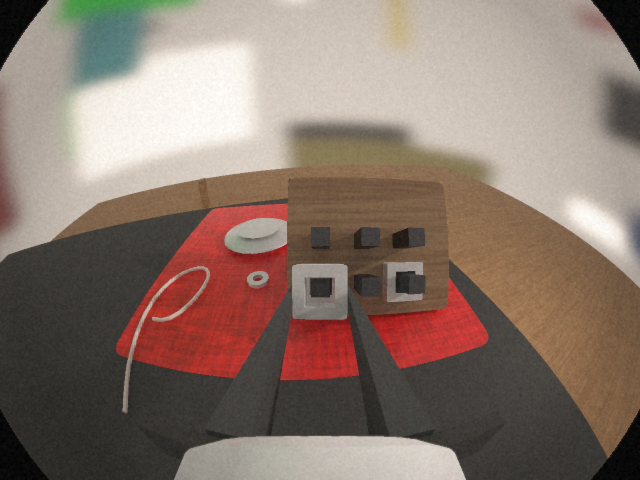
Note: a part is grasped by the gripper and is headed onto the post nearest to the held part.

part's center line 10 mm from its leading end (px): [319, 291]
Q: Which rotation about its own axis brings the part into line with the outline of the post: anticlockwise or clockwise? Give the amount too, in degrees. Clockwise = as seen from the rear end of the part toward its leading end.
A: 0°
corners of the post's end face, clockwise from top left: [310, 278], [330, 278], [330, 297], [310, 297]
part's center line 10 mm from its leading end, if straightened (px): [319, 291]
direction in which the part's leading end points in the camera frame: [0.02, 0.09, 1.00]
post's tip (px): [320, 287]
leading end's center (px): [320, 289]
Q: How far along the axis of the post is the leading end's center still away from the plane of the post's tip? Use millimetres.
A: Hard to tell when looking along the axis: about 2 to 19 mm. A side view would settle it.
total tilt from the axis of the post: 0°
